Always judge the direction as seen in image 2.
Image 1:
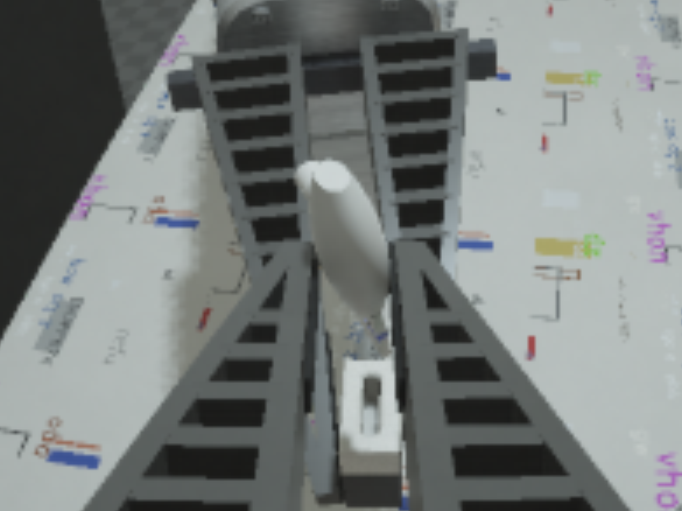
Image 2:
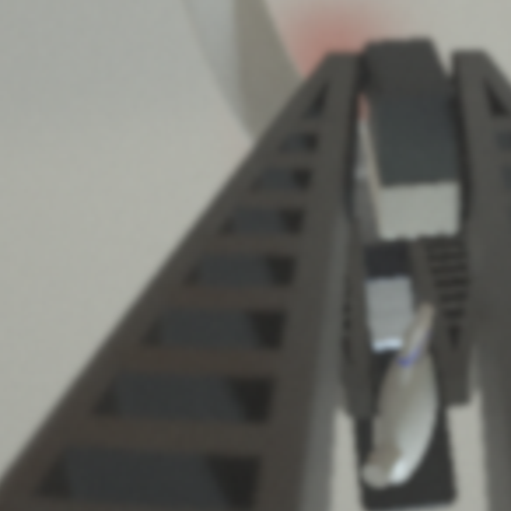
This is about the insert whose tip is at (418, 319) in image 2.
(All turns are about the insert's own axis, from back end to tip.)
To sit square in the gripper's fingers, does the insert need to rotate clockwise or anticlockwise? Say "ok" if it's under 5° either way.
anticlockwise
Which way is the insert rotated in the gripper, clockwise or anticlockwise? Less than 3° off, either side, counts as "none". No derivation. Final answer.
clockwise
